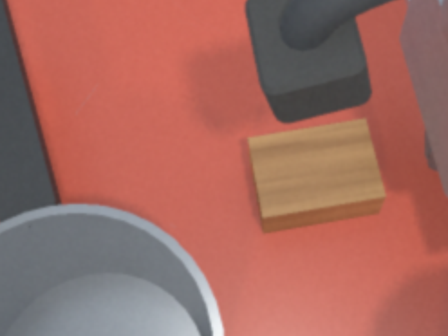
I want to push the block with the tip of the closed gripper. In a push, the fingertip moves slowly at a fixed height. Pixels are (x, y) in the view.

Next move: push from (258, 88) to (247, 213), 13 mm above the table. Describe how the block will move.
It slides, and turns counterclockwise by about 50° (seen from above).
